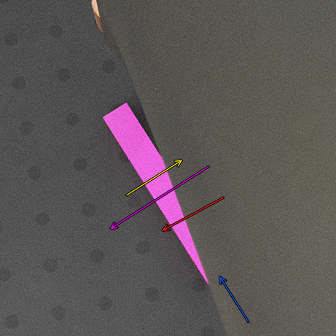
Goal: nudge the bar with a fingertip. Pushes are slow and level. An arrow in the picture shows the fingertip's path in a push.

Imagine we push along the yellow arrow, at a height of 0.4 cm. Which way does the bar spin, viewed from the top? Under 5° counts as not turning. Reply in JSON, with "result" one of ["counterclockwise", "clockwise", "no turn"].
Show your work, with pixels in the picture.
The push goes from (126, 195) to (181, 160).
In the picture, it goes mostly right.
The center of mass is at (169, 197).
The push's line passes above the center of mass.
Pushing right, above the center of mass, turns it clockwise.
Answer: {"result": "clockwise"}
